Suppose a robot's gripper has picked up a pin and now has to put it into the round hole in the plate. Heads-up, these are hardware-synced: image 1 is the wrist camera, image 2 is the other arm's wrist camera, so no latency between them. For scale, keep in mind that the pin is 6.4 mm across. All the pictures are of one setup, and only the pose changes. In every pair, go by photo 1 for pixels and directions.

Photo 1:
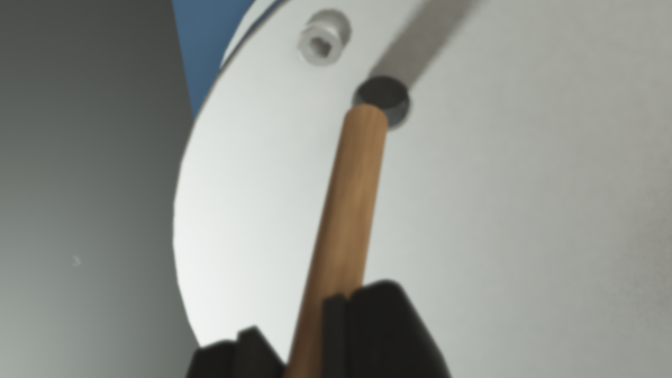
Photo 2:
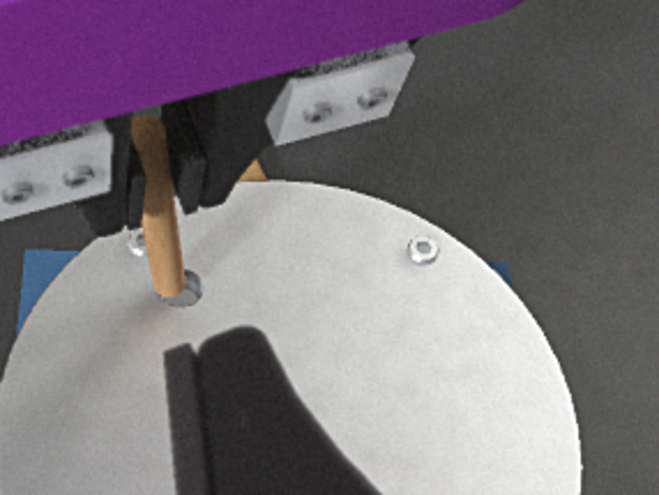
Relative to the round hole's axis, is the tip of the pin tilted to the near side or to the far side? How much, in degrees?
7° to the near side
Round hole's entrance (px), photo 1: (382, 104)
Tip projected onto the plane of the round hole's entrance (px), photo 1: (366, 111)
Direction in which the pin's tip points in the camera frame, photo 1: [0.05, -0.55, 0.83]

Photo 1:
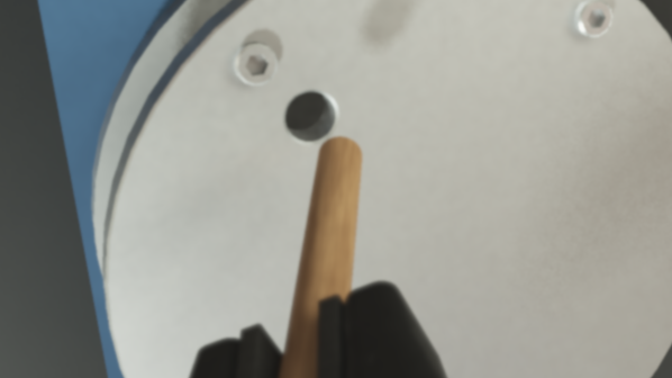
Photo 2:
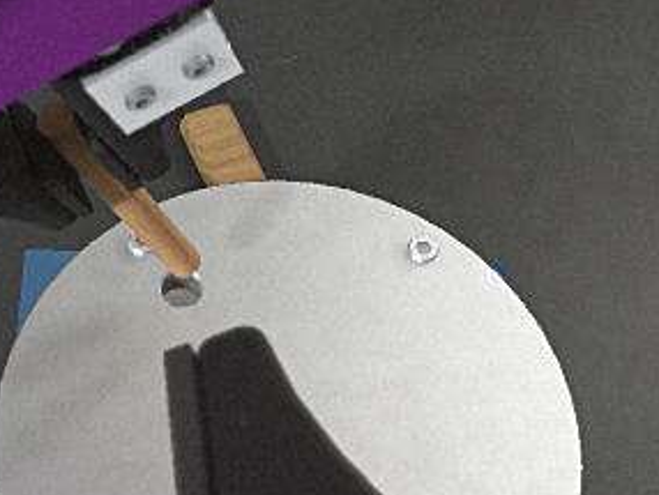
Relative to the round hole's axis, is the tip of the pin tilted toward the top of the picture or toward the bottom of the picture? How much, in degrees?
8° up
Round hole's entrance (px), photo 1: (311, 117)
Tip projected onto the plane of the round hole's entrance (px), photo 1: (315, 130)
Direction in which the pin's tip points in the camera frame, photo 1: [-0.02, -0.46, 0.89]

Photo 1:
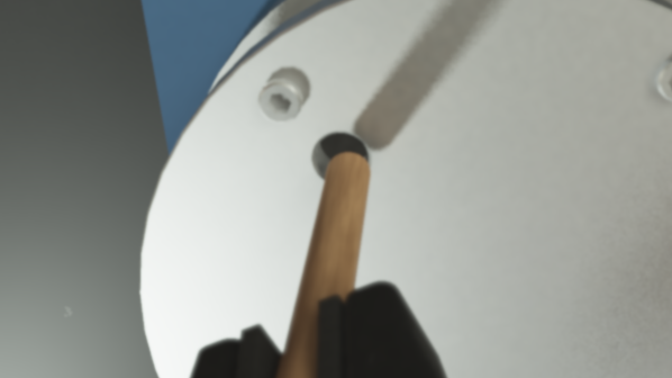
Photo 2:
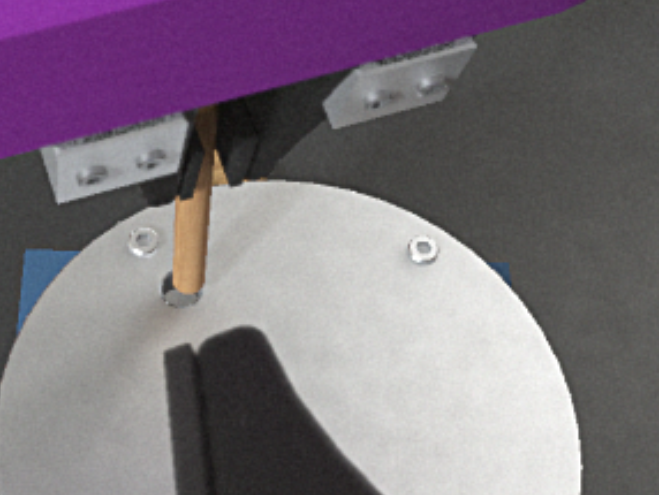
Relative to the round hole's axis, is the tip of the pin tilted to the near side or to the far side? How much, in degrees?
0°
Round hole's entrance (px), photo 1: (341, 158)
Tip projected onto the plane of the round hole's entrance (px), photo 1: (351, 160)
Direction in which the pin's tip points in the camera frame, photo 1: [0.01, -0.40, 0.92]

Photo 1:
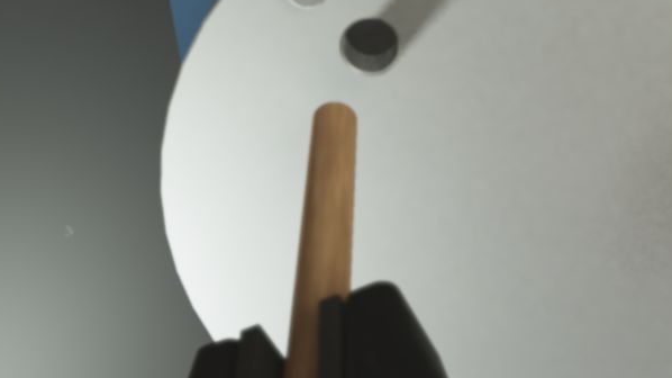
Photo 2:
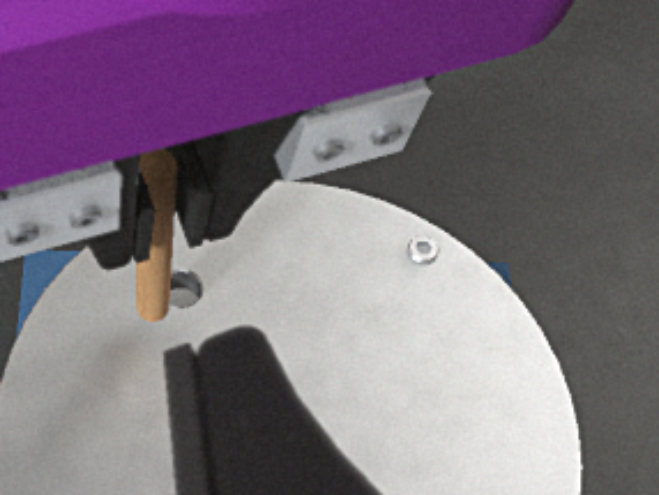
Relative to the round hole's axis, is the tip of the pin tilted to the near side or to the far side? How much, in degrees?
7° to the near side
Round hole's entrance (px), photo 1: (370, 47)
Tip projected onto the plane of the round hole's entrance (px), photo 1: (338, 101)
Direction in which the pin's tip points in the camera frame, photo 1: [-0.03, -0.57, 0.82]

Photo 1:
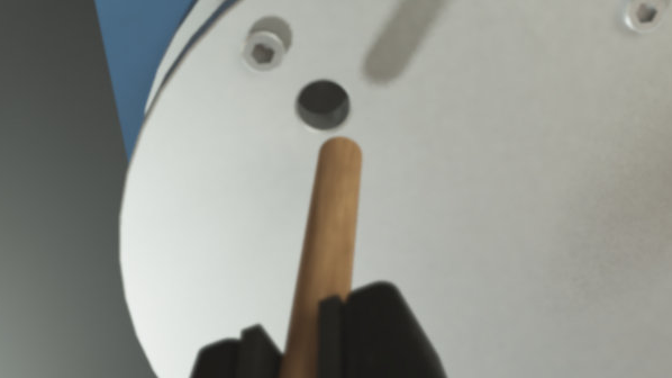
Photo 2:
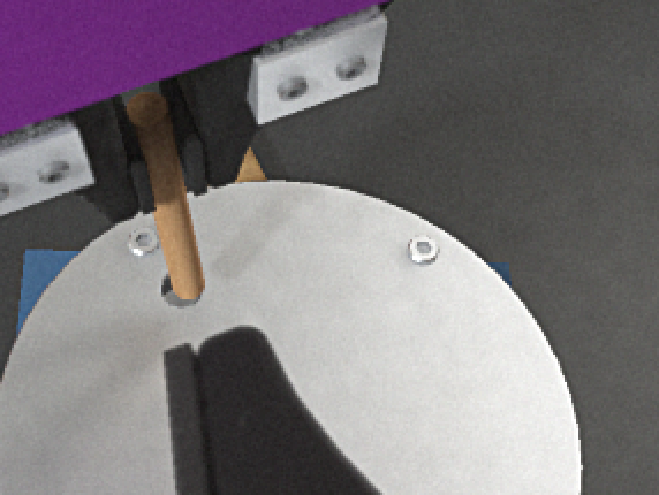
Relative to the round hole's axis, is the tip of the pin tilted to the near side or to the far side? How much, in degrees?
2° to the near side
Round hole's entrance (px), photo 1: (324, 106)
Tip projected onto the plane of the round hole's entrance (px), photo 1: (335, 131)
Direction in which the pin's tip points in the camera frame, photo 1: [-0.02, -0.46, 0.89]
